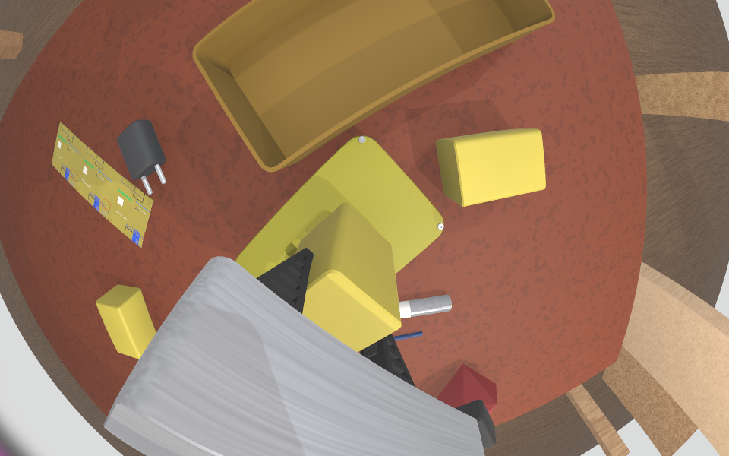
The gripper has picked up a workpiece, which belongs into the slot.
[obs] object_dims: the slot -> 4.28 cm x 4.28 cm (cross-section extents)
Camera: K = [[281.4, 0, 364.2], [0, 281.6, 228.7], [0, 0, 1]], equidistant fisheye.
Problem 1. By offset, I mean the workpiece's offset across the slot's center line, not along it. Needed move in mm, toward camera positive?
-15.2 mm
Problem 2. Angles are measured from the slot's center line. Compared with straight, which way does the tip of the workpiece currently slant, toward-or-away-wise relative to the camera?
Toward the camera
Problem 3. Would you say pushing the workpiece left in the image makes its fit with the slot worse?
No
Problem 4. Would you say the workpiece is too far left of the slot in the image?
No
